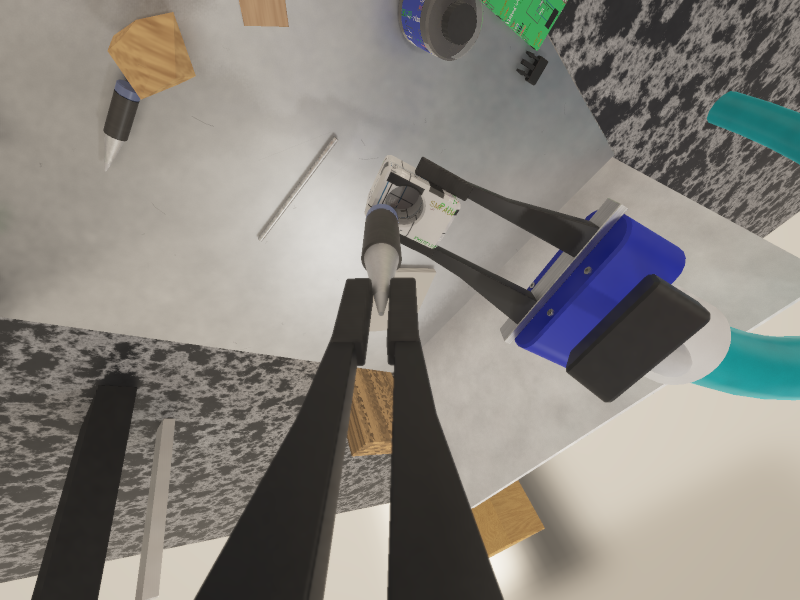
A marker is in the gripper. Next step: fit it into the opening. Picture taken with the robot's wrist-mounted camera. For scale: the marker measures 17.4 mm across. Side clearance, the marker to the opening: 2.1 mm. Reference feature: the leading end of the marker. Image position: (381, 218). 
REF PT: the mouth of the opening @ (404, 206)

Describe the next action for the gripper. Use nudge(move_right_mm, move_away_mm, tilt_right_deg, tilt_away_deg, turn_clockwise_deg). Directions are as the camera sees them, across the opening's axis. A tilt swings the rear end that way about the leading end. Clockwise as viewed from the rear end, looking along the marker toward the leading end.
nudge(12.3, -4.7, -1, -2, 0)
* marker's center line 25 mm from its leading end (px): (381, 237)
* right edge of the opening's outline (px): (423, 206)
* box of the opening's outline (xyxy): [384, 186, 423, 225]
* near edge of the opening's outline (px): (404, 186)
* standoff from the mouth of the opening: 5.8 mm
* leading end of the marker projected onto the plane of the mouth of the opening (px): (382, 215)
